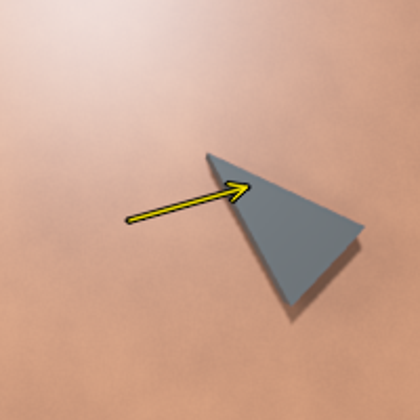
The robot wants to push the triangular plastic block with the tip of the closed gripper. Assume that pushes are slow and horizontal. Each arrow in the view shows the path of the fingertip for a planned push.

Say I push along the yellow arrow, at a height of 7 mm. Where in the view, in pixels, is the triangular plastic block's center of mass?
(284, 228)

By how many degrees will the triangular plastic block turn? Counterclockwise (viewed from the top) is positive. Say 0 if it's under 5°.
-28
